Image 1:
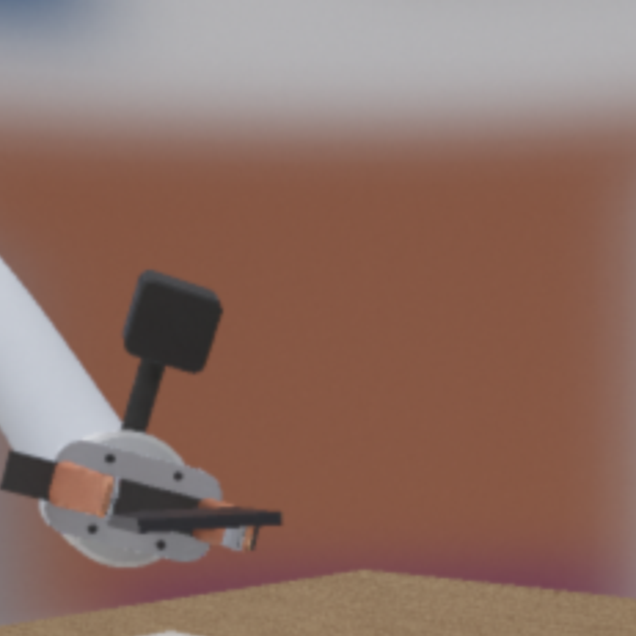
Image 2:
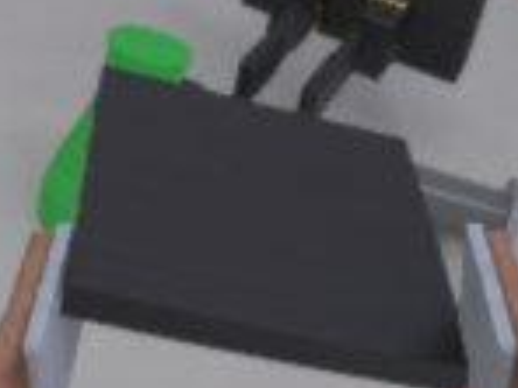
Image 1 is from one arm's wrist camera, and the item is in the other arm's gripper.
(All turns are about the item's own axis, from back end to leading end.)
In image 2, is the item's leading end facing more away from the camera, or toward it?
Away
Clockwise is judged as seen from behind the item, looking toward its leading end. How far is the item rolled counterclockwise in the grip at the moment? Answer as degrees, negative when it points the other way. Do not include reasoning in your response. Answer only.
-17
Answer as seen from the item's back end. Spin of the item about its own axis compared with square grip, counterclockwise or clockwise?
Clockwise
